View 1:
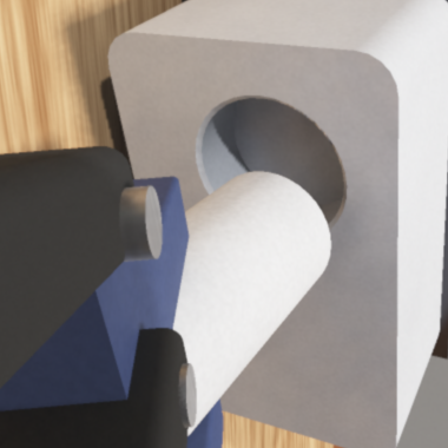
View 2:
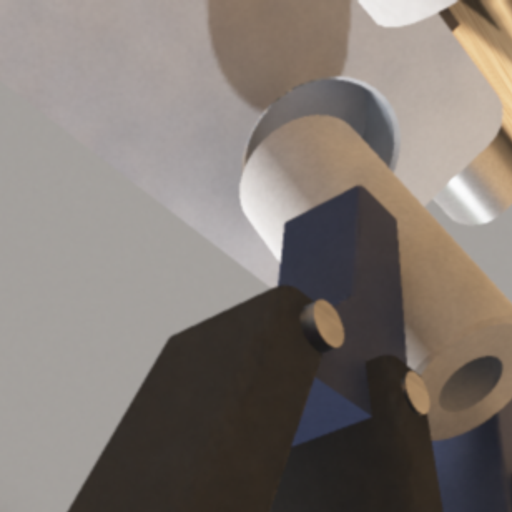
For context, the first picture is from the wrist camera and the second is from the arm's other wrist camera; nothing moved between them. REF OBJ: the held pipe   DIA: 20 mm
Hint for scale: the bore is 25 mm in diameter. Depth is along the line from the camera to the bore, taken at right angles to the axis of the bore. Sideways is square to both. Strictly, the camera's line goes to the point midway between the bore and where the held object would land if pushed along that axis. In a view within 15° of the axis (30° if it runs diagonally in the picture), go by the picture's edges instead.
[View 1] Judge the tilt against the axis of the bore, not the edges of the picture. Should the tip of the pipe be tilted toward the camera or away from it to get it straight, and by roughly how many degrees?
Toward the camera, 6°

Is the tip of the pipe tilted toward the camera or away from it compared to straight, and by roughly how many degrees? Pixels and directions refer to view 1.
Away from the camera, 6°

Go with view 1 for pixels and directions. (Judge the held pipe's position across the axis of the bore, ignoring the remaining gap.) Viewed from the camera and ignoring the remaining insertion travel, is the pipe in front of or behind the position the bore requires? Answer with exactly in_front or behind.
behind

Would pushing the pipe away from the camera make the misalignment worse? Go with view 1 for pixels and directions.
Yes

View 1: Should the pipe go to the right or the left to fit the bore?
It should go to the left.

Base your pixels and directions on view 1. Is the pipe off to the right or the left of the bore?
It's off to the right.

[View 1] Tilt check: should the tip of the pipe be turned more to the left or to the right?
left
